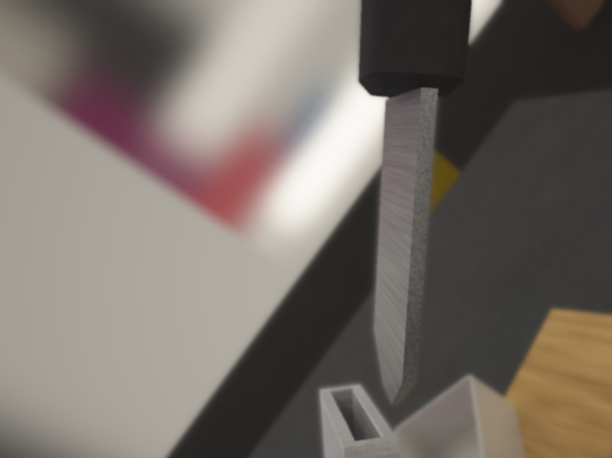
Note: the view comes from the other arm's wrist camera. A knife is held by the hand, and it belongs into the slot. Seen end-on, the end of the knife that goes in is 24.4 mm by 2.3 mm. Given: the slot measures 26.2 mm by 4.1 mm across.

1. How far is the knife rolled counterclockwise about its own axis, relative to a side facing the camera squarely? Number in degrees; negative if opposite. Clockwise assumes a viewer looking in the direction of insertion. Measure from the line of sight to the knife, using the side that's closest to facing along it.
13
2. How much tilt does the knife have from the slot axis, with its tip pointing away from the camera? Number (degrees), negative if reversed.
8
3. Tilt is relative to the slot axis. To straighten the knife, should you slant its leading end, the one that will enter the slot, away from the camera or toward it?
toward
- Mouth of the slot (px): x=353, y=410
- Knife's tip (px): x=390, y=395
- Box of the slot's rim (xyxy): [331, 388, 381, 440]
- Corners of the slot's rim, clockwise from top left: x=331, y=390, x=351, y=388, x=381, y=436, x=355, y=440
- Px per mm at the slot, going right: 5.7
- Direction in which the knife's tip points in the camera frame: [-0.05, 0.97, 0.25]
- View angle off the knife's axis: 64 degrees
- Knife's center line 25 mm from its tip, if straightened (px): x=381, y=254
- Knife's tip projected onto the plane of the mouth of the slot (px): x=390, y=408
